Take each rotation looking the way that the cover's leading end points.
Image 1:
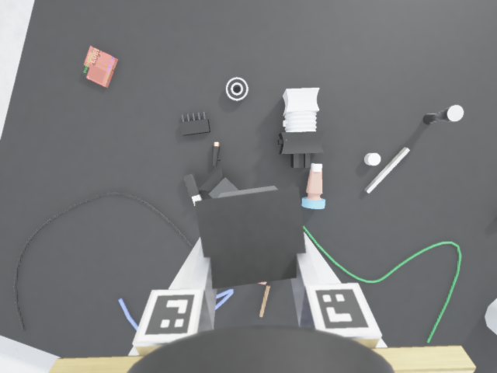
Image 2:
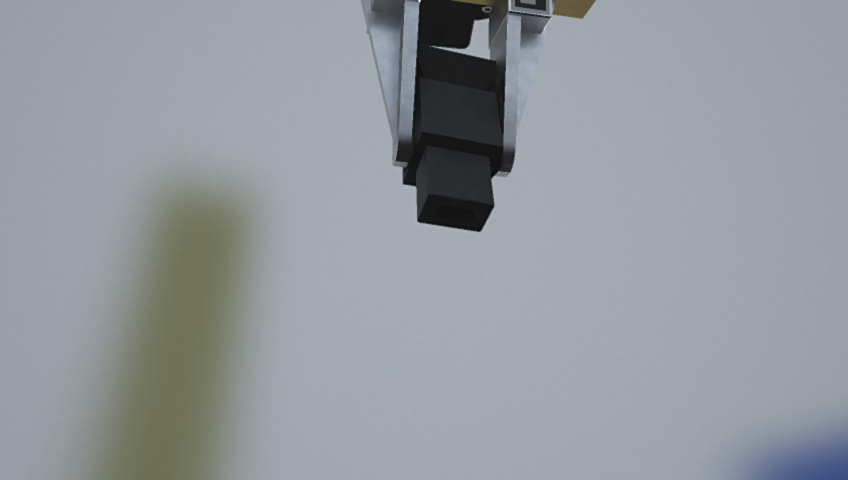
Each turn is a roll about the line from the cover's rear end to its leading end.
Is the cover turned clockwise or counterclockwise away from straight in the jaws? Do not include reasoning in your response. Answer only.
Counterclockwise
